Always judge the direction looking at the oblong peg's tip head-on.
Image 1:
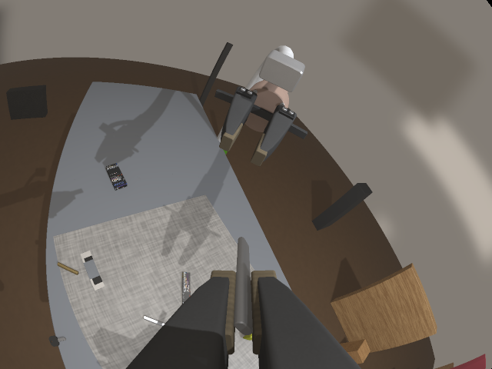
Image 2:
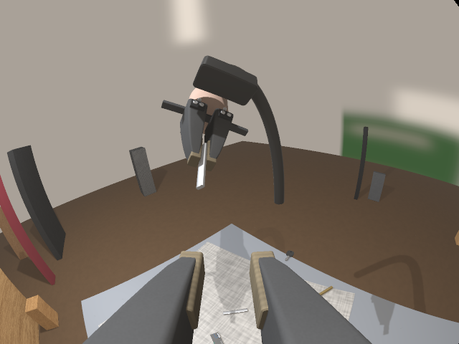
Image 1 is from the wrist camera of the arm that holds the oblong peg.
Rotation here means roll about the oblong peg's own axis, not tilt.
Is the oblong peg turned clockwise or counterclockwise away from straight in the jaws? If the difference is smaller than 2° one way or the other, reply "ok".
clockwise
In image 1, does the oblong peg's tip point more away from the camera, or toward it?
away
